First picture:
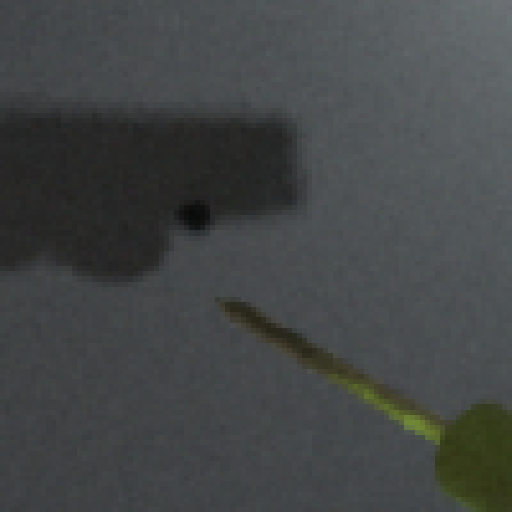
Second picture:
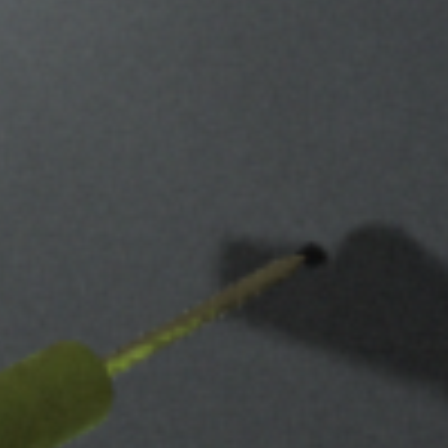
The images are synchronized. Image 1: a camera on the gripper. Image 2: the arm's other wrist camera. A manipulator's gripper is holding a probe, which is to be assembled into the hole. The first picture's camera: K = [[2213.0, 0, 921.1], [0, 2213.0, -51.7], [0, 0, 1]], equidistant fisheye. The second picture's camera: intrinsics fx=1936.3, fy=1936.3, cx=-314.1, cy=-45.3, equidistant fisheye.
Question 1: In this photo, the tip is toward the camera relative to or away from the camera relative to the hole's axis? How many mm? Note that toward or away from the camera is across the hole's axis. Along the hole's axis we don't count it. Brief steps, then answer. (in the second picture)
The second picture: tip at (303, 257), hole at (312, 258)
The first picture: tip at (217, 299), hole at (195, 219)
Let g be the gap along the axis, d the offset away from the second picture's camera, and s the offset to the right in the second picture
s ≈ -0.8 mm
In the second picture it looks 0.1 mm out along the axis: 0.44 g + 0.9 d = 0.1
In the first picture it looks 6.2 mm out along the axis: 0.42 g - 0.87 d - 0.26 s = 6.2
Solving: g = 7.2 mm, d = -3.4 mm
=> toward, 3.4 mm
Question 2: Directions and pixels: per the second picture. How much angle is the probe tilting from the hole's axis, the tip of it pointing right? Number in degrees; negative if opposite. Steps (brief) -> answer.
Tip at (303, 257)
30 mm back along its center line: (83, 379)
If it were straight, that would be at (246, 432)
The difference has a component of 172.9 px left
At about 13.54 px/mm, that's 172.9 / 13.54 = 12.8 mm
Its back end leans asin(12.8 / 30) = 25° that way, so its tip points right
=> +25
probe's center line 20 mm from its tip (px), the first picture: (376, 393)
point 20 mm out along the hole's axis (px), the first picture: (231, 335)
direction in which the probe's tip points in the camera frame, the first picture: [-0.77, -0.21, 0.61]
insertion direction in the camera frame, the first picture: [-0.41, -0.29, 0.86]
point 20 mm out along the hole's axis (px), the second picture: (279, 363)
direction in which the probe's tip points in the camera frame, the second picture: [0.77, -0.19, 0.61]
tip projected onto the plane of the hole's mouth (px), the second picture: (314, 222)
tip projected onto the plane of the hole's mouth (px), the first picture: (204, 259)
